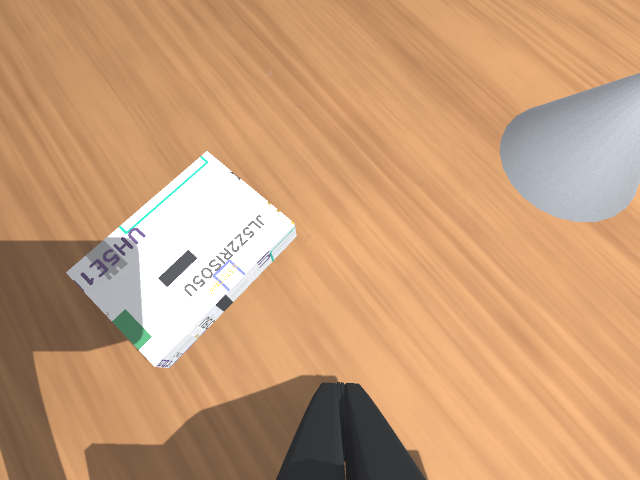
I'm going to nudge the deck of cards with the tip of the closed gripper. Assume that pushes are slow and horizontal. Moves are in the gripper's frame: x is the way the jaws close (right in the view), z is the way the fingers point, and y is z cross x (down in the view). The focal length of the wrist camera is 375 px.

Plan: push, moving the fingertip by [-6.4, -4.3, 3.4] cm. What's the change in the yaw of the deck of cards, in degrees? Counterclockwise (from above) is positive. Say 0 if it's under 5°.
0

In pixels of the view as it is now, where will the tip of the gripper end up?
[202, 267]

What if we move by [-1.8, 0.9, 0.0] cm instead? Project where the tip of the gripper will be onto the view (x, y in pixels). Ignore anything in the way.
[296, 412]
